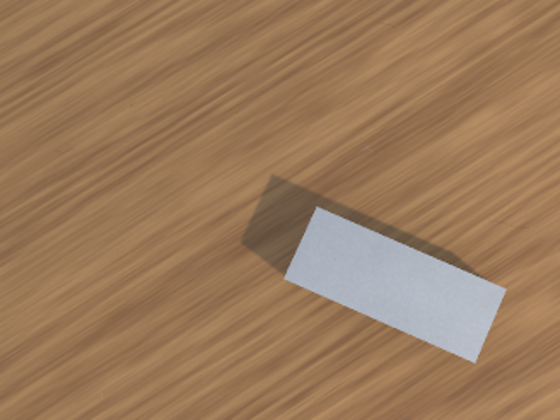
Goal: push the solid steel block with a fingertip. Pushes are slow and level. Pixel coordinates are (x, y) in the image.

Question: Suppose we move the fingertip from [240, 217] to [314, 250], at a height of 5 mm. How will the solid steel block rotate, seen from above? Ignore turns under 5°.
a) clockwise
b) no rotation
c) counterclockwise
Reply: b
